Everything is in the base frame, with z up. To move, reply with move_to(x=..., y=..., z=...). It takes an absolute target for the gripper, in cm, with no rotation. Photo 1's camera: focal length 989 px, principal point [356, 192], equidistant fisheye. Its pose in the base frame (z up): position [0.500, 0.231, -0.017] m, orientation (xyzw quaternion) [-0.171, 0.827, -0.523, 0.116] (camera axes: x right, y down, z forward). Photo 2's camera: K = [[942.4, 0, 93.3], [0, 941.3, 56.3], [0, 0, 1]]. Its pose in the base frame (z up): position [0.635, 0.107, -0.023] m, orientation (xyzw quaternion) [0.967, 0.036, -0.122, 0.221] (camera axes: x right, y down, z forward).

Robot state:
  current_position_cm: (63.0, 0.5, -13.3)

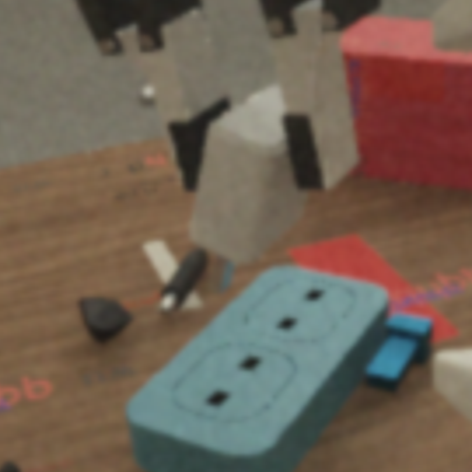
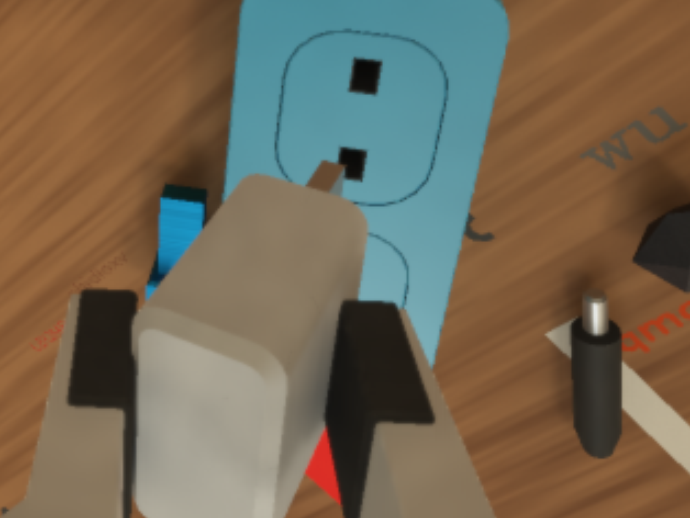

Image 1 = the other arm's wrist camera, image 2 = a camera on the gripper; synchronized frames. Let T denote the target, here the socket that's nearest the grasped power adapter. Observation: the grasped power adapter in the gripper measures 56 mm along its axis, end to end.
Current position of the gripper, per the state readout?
(63.0, 0.5, -13.3)
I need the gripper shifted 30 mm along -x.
move_to(x=60.0, y=0.5, z=-13.3)
